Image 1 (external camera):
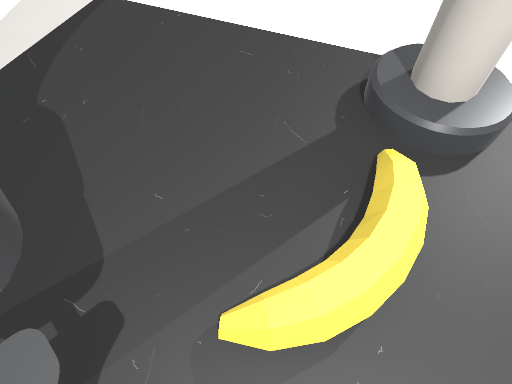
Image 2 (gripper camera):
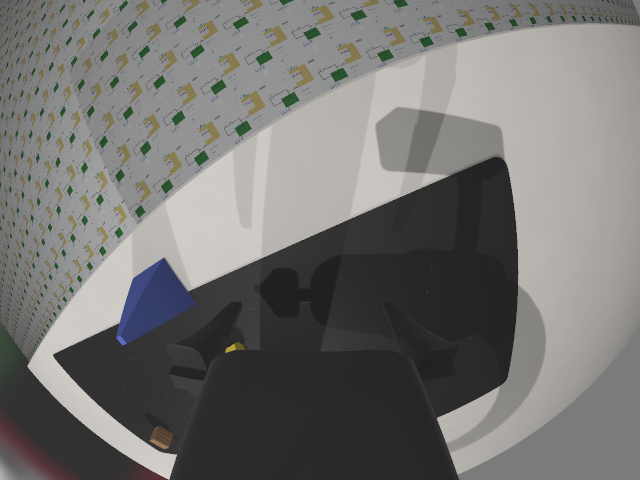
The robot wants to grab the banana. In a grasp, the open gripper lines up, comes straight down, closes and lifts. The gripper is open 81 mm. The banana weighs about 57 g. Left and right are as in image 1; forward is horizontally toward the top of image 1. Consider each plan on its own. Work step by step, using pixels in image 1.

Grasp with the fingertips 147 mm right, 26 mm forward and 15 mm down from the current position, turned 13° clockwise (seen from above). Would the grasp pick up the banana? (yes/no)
Open fingertips: [320, 198] and [439, 339]
Their height above the table: 6 mm
Way in: clear.
The fingers overlap it by 19 mm from their tips.
Width at the pads: 31 mm
Once gripped, the pads press on it about 15° from head-on.
Weight: about 57 g
Center of mass: [360, 250], 11 mm horizontally from the middle of where it's gripped
The pads can hold that.
Answer: yes

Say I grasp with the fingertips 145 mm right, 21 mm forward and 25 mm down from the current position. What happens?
Open fingertips: [302, 225] and [439, 343]
Their height above the table: -4 mm
Way in: a finger hits the table at [444, 346].
Answer: A finger hits the table on the way in.
